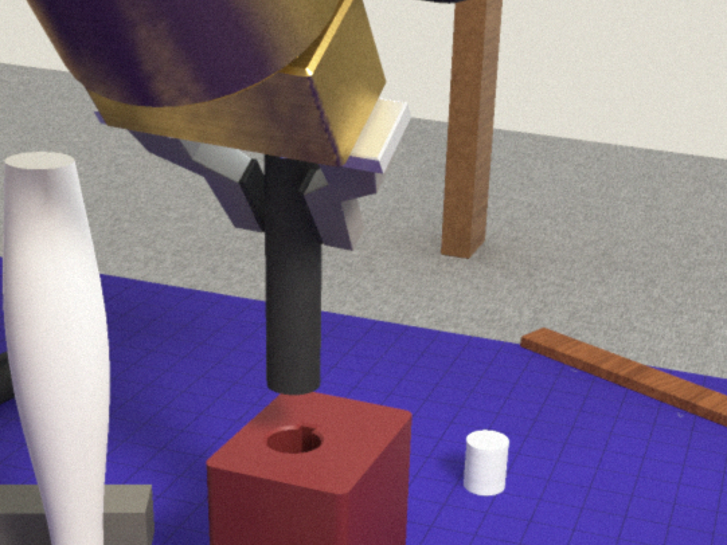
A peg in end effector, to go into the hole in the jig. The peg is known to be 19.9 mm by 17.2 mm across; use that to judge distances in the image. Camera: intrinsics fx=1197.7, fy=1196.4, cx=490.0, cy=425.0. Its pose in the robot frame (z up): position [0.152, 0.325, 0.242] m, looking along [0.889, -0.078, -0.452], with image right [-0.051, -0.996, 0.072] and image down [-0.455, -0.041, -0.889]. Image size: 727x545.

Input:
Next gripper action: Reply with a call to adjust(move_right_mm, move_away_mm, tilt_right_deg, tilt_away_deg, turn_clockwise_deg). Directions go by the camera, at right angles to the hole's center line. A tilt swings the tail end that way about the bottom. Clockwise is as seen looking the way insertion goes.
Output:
adjust(0.1, -0.1, 0, 0, -4)
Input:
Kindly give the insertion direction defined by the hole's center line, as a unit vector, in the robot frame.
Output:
[0.00, 0.00, -1.00]
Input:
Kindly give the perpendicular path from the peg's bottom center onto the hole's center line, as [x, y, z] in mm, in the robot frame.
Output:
[-0.1, -0.1, 0.0]
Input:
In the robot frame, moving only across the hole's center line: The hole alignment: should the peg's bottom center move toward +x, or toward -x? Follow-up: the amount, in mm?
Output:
0 mm
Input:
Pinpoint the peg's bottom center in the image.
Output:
(293, 383)
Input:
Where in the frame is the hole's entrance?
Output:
(293, 439)
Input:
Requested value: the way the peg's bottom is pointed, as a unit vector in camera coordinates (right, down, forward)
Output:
[-0.07, 0.89, 0.45]
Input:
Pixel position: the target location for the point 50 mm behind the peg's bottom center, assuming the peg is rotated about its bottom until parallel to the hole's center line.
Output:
(293, 234)
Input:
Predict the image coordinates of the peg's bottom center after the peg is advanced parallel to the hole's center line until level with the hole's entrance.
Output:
(293, 439)
